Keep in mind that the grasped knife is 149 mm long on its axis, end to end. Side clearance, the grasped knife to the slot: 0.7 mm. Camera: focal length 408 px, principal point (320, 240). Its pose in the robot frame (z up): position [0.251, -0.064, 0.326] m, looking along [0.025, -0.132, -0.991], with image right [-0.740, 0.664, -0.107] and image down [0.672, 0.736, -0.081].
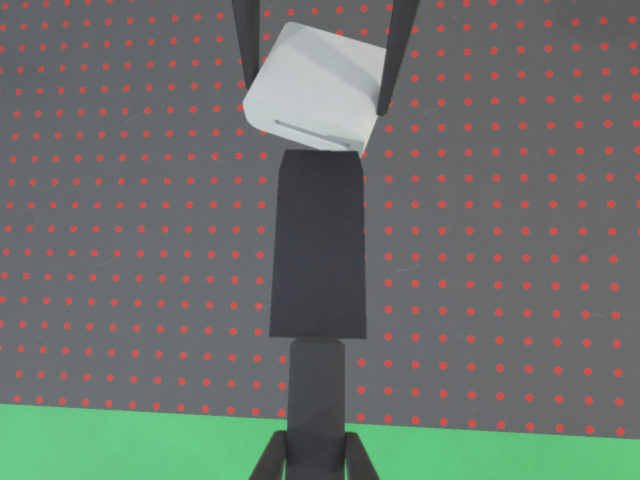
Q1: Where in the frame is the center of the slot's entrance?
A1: (311, 134)

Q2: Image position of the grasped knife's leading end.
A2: (321, 150)

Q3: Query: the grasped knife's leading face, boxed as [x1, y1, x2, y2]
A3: [286, 149, 357, 151]

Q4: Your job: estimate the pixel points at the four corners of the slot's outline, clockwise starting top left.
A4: (274, 120), (349, 144), (348, 149), (275, 125)

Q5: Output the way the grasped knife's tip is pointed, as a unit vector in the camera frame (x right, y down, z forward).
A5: [0.02, -0.94, 0.33]

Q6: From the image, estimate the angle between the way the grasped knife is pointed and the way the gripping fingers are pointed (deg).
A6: 70°

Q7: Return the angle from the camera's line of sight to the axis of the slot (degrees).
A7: 58°

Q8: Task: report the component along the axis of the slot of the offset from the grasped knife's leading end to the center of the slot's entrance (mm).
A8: 10 mm

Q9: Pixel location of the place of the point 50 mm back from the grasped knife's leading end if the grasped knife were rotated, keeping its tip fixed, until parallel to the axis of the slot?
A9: (260, 290)

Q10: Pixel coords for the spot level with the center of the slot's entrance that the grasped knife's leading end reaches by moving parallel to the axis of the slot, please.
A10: (332, 126)

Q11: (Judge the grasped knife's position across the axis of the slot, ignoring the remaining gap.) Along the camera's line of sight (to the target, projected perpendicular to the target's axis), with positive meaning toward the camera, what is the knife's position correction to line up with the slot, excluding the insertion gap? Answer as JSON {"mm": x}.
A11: {"mm": -10}

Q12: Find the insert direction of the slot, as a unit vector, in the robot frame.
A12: [-0.84, -0.45, -0.30]

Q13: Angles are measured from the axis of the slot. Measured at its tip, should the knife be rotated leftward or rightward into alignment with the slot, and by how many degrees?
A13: Rightward, 19°

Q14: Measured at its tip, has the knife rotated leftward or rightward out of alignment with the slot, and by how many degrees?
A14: Leftward, 19°

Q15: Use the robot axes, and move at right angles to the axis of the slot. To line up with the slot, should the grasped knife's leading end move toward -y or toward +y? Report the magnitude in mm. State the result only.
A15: -y, 6 mm

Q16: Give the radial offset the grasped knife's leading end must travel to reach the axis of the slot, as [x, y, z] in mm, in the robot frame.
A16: [5.8, -5.5, -8.0]

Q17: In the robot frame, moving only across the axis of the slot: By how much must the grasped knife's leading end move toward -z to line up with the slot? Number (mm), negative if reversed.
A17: 8

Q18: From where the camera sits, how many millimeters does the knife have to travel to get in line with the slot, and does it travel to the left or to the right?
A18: 5 mm, to the left
